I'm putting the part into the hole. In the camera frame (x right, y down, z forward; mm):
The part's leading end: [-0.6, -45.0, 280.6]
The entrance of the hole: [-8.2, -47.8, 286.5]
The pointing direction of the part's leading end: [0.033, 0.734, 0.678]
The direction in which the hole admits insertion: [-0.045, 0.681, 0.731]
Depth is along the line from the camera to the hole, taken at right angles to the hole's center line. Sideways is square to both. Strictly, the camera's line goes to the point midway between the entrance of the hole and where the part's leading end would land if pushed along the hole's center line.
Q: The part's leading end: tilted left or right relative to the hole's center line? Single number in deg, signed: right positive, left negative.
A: 4.5

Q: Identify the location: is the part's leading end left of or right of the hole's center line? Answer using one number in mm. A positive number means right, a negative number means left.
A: 7.6

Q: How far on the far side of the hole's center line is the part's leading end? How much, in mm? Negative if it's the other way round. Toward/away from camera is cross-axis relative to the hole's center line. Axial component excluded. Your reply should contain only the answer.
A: -6.0

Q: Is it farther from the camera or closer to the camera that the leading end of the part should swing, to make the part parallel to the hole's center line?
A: Farther
